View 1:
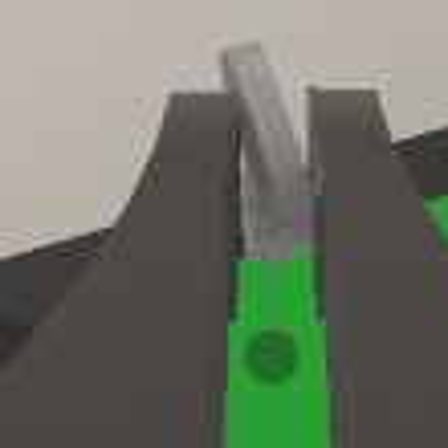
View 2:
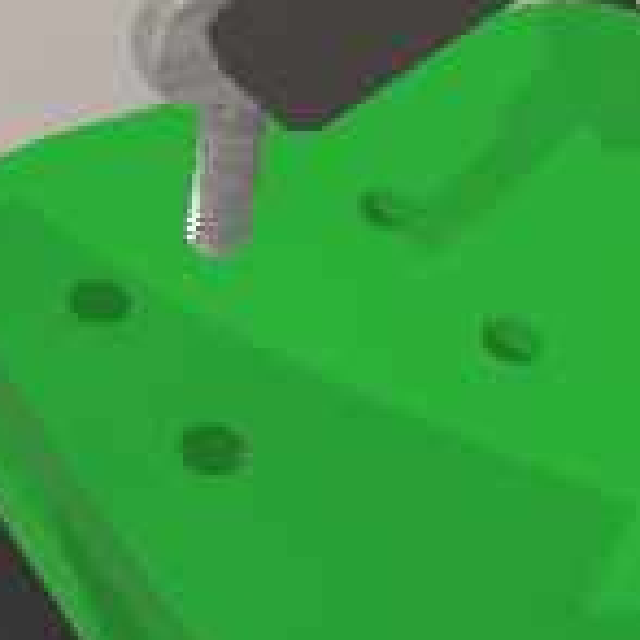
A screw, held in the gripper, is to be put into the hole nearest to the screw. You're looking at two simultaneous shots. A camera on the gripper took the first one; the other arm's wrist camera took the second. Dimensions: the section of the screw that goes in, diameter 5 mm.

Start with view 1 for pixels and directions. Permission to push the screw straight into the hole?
Not yet. Move the screw 2.8 mm toward the camera. Then guide it straight in.
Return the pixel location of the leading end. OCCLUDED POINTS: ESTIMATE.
(269, 242)
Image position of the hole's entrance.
(272, 356)
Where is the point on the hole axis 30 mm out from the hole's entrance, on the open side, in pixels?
(269, 246)
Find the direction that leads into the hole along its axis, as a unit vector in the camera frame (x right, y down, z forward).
[0.00, 0.53, 0.85]
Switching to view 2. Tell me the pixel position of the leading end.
(215, 235)
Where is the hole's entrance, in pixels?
(211, 448)
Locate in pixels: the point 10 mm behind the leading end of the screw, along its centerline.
(232, 134)
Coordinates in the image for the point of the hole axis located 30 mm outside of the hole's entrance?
(261, 172)
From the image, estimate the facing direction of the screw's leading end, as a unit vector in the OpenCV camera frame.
[-0.10, 0.81, 0.57]
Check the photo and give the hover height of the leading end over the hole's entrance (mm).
24.0 mm
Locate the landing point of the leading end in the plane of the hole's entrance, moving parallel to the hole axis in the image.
(179, 452)
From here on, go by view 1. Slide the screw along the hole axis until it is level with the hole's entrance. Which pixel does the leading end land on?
(271, 330)
